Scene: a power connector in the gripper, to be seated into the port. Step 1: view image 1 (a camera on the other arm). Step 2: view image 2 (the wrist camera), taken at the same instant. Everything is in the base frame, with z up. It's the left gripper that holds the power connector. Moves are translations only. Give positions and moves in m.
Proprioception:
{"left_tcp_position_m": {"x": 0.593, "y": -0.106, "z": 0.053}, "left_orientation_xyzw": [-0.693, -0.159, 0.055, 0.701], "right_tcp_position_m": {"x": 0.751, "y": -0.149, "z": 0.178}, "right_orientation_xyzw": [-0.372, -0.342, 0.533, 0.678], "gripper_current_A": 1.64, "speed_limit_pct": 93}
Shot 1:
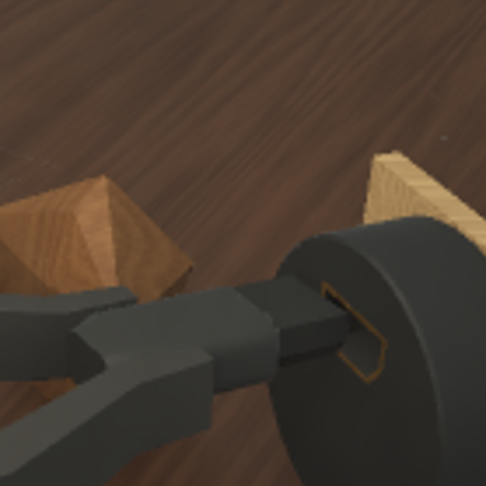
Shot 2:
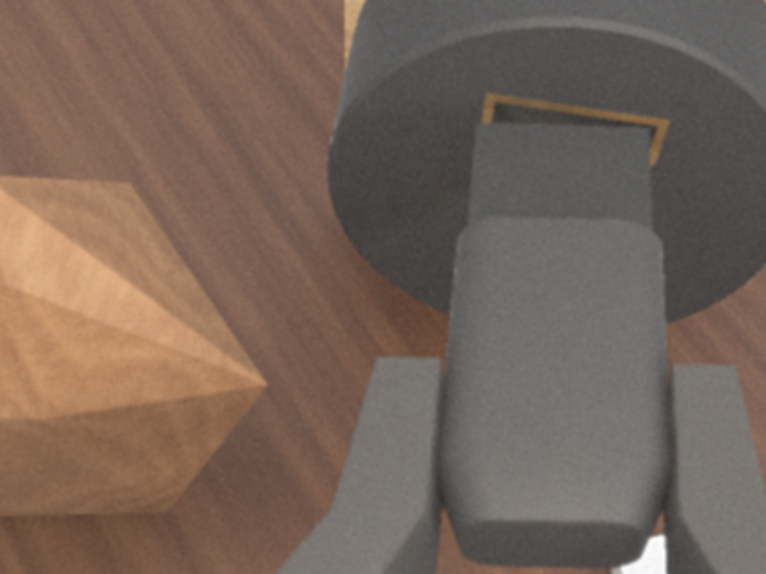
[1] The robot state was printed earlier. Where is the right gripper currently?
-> {"x": 0.751, "y": -0.149, "z": 0.178}
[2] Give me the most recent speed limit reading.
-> 93%
